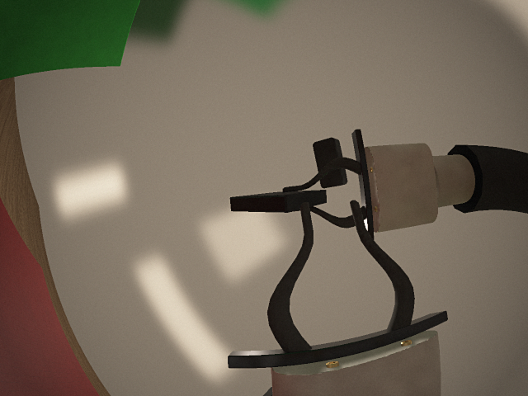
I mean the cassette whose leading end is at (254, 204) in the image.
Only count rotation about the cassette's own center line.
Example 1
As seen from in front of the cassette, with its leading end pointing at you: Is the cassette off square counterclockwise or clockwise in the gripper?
clockwise
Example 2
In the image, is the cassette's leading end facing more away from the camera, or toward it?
toward
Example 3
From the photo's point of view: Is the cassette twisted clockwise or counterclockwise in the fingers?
clockwise
